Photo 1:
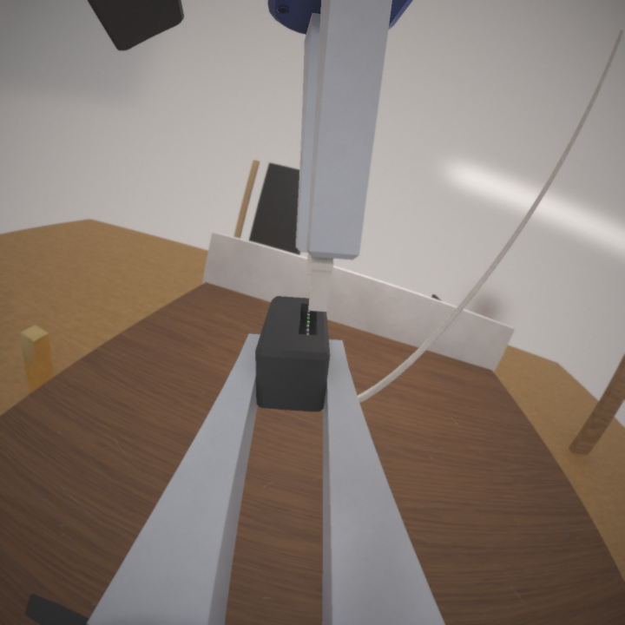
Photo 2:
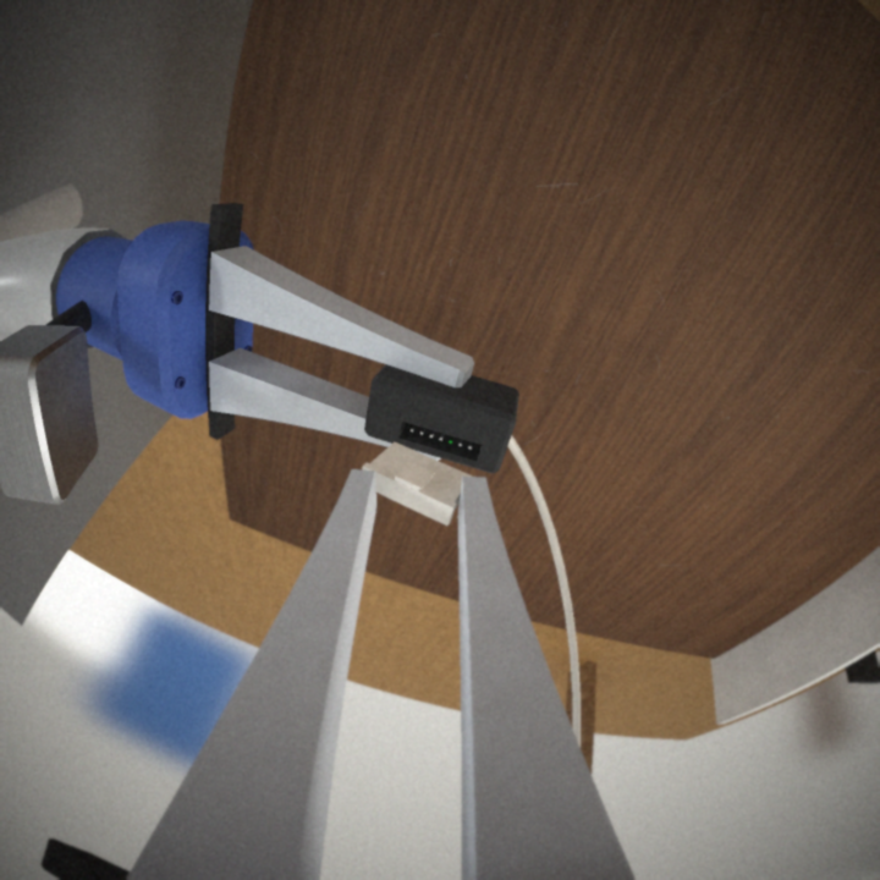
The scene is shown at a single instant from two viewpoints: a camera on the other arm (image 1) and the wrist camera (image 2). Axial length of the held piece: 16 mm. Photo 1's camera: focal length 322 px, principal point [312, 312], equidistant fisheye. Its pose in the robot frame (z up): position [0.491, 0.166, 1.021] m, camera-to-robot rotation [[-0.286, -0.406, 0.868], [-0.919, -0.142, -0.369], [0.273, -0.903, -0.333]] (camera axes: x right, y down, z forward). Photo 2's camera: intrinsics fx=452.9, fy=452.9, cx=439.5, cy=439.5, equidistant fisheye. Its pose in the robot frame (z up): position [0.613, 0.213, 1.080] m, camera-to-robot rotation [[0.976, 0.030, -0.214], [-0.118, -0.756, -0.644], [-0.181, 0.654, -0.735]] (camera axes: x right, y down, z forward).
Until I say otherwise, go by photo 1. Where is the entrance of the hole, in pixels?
[308, 317]
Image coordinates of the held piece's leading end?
[318, 290]
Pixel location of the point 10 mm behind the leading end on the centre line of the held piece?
[320, 263]
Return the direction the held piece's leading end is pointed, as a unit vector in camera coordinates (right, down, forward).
[-0.07, 0.81, 0.58]
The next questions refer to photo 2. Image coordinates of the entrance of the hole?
[439, 441]
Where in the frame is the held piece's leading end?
[430, 466]
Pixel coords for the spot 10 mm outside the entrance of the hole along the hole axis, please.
[432, 459]
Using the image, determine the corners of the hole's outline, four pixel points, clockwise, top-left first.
[402, 421], [482, 445], [477, 461], [398, 438]
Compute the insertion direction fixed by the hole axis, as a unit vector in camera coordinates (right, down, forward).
[0.20, -0.48, 0.85]
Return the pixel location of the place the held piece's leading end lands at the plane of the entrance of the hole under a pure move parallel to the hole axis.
[438, 448]
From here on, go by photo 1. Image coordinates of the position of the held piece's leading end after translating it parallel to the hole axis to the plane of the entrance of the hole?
[315, 318]
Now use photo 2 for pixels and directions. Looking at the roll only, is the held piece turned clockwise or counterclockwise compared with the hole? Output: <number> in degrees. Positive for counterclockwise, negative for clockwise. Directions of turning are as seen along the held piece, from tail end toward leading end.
-1
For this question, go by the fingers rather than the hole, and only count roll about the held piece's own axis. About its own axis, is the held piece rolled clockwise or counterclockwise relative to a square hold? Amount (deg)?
clockwise, 10 degrees
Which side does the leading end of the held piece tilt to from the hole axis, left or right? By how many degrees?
right, 11 degrees
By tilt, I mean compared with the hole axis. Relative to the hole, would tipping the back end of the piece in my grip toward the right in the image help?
Yes
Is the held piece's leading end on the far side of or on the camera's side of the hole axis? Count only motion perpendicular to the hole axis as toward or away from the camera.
far side
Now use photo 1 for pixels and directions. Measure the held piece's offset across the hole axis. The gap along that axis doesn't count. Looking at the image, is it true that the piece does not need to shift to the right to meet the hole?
Yes
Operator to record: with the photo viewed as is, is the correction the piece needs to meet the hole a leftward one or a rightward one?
Leftward
